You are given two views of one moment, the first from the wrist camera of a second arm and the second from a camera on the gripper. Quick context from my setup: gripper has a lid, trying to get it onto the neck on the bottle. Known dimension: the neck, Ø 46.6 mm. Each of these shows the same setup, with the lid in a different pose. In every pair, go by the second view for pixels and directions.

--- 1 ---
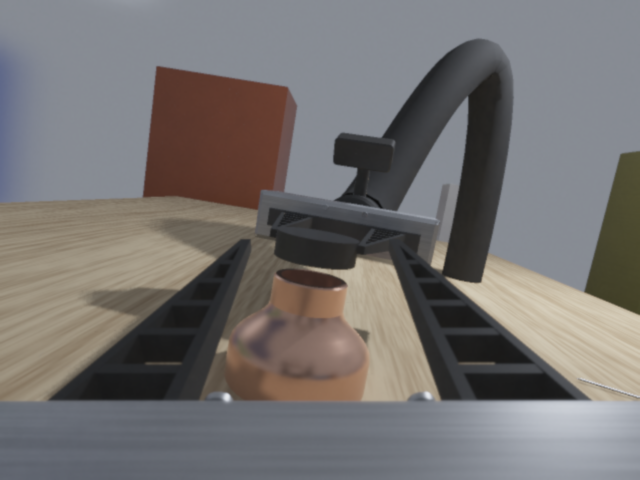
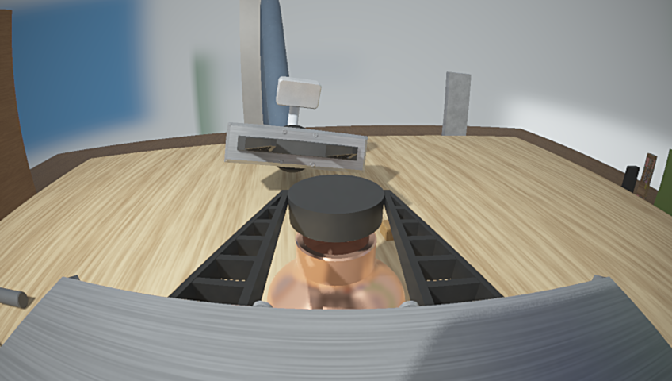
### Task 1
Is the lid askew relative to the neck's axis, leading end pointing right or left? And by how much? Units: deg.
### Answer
0 degrees

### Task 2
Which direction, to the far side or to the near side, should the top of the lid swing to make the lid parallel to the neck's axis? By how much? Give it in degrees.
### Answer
0 degrees
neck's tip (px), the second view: [335, 235]
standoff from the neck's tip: 12 mm

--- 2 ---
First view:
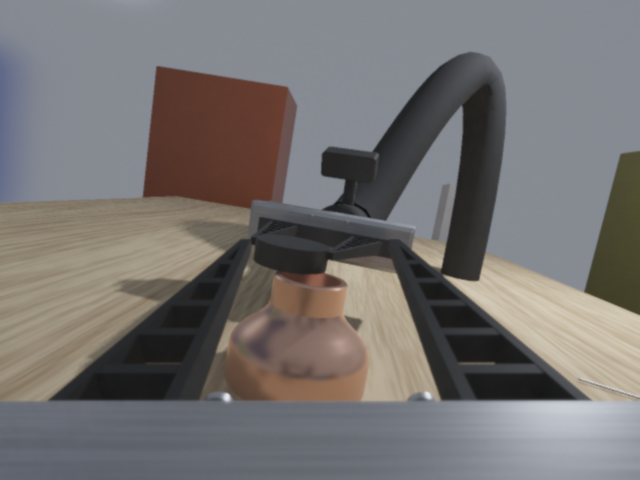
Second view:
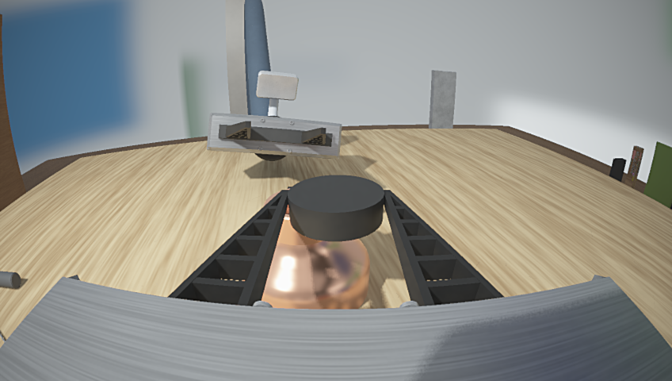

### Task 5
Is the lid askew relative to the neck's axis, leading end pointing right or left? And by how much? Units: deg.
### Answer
right, 1 degree

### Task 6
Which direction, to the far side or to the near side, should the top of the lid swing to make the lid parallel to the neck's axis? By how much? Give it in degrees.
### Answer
near side, 1 degree
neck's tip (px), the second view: [300, 200]
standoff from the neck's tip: 1 mm

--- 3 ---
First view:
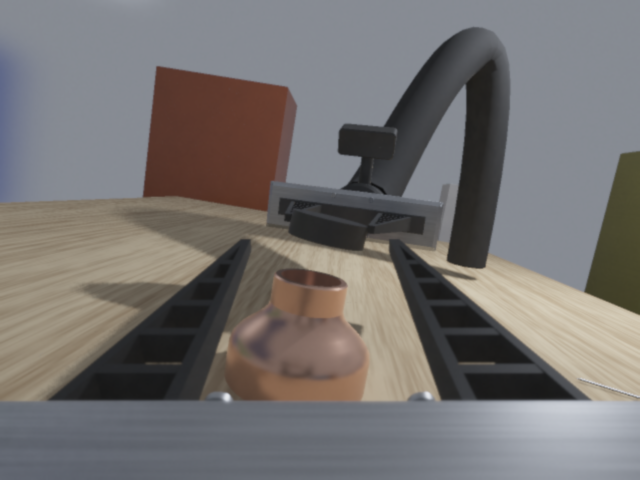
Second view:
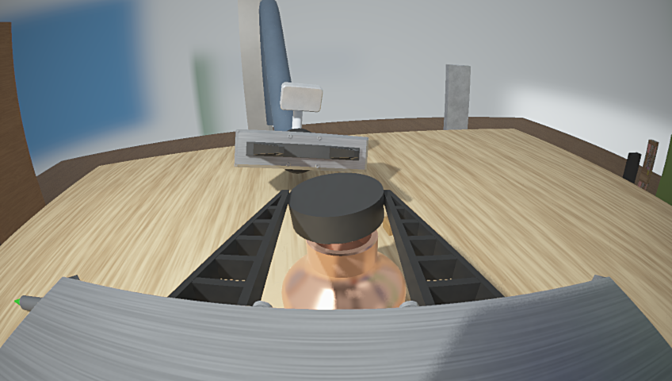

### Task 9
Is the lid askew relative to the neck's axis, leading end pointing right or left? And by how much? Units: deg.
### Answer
right, 4 degrees

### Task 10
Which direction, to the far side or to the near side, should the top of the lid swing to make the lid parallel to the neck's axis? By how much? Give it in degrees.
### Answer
far side, 2 degrees
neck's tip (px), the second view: [341, 233]
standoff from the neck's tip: 22 mm

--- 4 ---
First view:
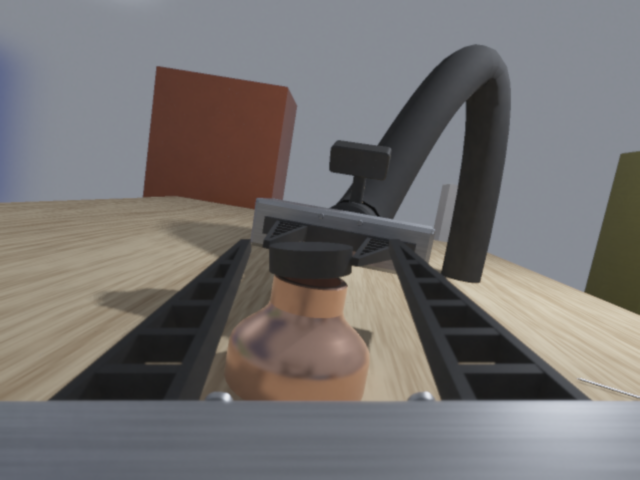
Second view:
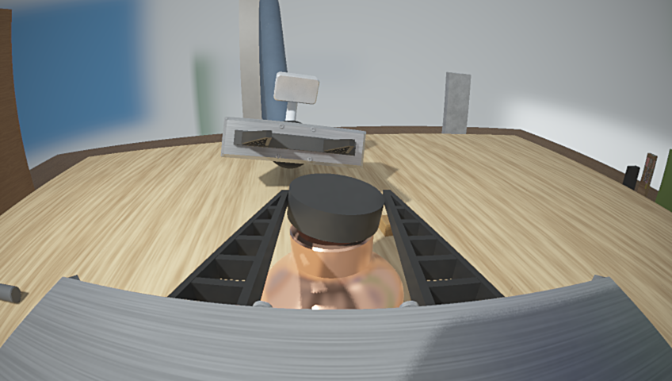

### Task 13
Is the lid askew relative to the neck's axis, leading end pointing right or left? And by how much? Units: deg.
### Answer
left, 8 degrees

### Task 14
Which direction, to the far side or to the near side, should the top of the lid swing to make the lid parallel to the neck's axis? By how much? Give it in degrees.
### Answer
far side, 1 degree
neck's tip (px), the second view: [331, 226]
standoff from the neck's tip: 5 mm

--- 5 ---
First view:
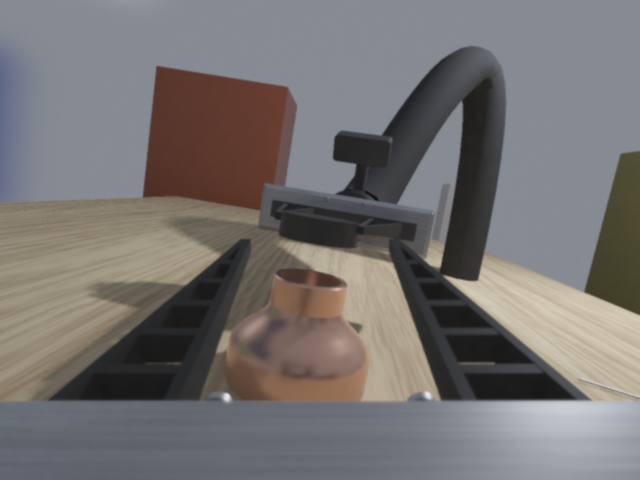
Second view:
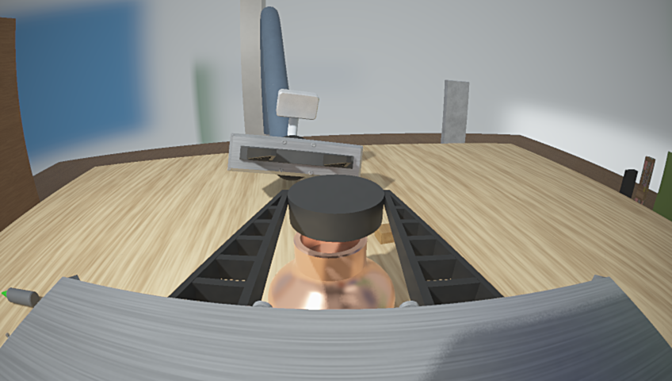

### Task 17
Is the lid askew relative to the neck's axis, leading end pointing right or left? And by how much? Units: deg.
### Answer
0 degrees

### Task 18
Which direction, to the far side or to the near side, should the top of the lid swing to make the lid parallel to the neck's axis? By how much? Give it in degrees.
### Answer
far side, 2 degrees
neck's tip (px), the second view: [330, 236]
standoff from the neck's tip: 21 mm

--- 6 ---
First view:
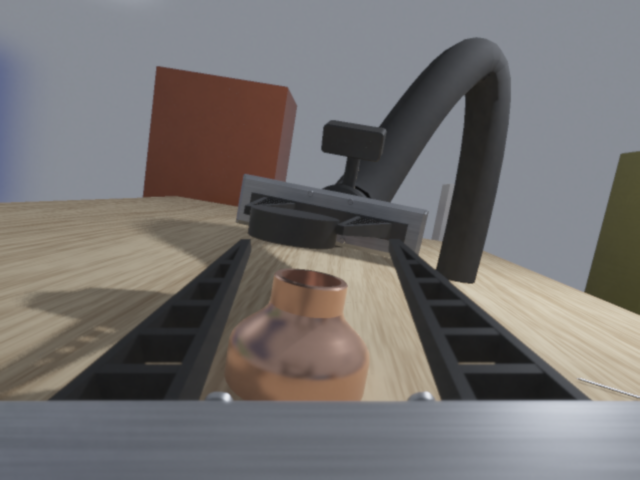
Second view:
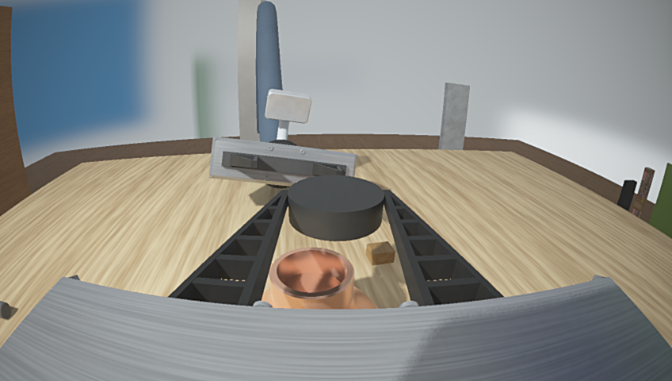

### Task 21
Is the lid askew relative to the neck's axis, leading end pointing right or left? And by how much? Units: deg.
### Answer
0 degrees

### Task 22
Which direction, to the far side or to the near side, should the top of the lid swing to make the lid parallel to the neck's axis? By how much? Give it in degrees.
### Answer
0 degrees
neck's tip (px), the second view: [311, 269]
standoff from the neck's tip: 24 mm
